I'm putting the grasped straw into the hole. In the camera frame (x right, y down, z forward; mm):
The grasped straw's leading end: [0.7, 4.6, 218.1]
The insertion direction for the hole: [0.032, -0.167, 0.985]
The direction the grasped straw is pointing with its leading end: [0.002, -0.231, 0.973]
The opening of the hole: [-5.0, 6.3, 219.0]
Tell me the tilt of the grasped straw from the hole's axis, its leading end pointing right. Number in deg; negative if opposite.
-2
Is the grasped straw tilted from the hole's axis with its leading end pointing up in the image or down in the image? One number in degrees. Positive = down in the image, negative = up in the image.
-4
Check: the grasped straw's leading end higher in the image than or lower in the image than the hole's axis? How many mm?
1.8 mm higher
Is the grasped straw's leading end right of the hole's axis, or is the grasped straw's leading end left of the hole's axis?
Right
